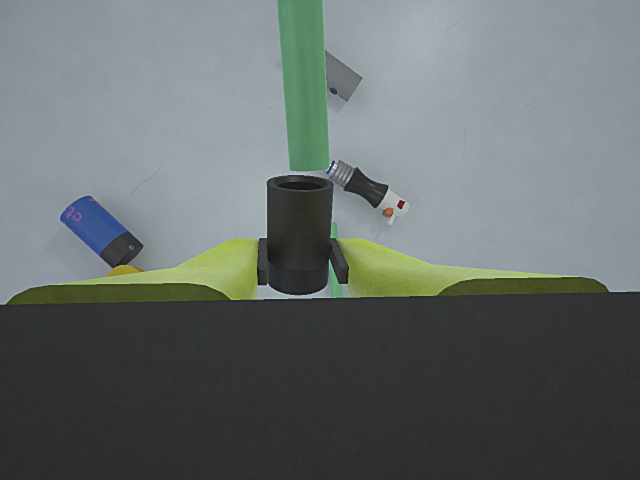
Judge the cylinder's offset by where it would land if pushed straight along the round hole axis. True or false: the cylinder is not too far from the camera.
False

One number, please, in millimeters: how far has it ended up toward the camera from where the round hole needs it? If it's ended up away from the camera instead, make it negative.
-7.1 mm

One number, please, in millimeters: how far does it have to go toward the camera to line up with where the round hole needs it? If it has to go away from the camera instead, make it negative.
+7.1 mm

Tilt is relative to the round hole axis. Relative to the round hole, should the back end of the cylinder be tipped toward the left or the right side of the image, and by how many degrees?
Toward the right side, 5 degrees

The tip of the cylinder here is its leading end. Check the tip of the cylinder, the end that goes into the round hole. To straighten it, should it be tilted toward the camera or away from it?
Away from it

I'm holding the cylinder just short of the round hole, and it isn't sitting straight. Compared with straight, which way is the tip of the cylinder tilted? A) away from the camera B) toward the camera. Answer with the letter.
B

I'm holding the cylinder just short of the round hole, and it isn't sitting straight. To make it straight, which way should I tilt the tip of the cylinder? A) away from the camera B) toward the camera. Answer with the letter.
A

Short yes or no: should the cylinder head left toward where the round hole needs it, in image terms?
Yes

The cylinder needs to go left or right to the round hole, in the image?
Left

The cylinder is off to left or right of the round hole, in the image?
Right
